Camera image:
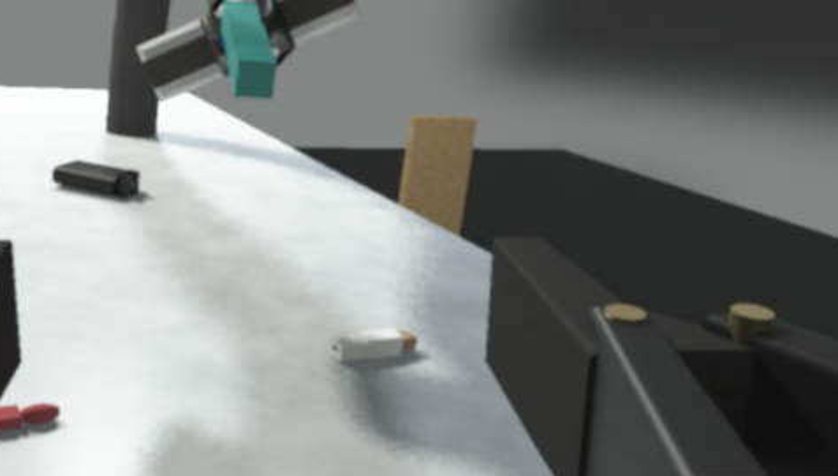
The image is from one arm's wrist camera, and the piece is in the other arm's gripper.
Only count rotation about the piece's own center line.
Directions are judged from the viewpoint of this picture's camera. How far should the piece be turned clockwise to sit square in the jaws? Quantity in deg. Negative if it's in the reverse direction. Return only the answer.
-29
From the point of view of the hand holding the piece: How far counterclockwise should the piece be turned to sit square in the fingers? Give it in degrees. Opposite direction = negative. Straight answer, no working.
-29
